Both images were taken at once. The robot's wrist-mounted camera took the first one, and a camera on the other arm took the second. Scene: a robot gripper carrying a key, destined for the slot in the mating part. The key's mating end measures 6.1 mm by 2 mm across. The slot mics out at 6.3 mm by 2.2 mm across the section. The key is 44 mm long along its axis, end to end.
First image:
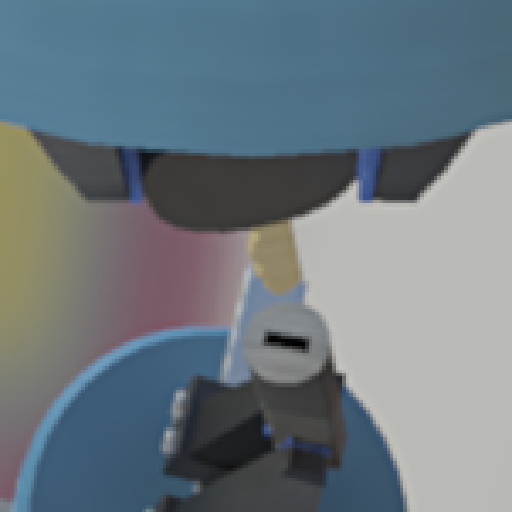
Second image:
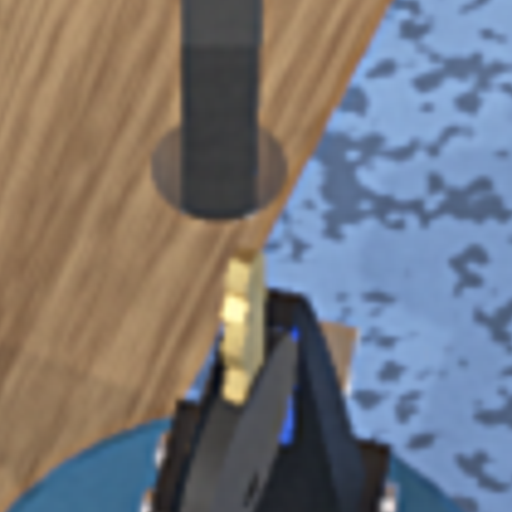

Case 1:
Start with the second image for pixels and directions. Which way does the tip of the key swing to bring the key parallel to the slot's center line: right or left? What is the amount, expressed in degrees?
0 deg
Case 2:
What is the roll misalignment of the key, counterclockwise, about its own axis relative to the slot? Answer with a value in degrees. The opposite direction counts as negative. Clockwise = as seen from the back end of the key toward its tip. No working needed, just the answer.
23
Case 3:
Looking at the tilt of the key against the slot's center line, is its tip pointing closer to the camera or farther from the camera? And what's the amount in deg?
0 deg
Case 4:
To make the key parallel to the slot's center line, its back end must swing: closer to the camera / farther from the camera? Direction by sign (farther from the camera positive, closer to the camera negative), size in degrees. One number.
0
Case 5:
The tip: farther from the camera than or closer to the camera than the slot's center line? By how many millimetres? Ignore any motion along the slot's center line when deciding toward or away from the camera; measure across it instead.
Farther, 0.1 mm
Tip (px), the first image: (281, 287)
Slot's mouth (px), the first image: (286, 341)
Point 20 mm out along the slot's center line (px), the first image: (271, 282)
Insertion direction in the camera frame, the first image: [0.13, 0.49, 0.86]
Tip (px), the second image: (244, 255)
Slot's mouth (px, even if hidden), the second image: (219, 166)
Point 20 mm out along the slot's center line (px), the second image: (216, 300)
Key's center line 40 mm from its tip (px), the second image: (238, 486)
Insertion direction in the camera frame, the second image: [0.02, -0.74, -0.67]
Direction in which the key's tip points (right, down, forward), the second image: [0.01, -0.75, -0.66]
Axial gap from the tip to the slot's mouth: 12.9 mm
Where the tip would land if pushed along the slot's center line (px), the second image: (247, 166)
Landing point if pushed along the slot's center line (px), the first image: (290, 325)
